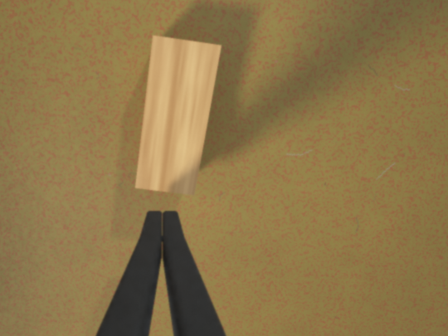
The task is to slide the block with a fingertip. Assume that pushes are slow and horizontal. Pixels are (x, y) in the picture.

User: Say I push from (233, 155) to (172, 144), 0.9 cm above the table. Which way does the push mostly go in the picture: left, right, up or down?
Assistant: left

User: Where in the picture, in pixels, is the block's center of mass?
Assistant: (174, 118)

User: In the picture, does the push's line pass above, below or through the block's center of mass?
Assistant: Below it

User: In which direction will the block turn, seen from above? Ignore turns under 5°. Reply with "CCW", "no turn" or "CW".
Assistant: CW
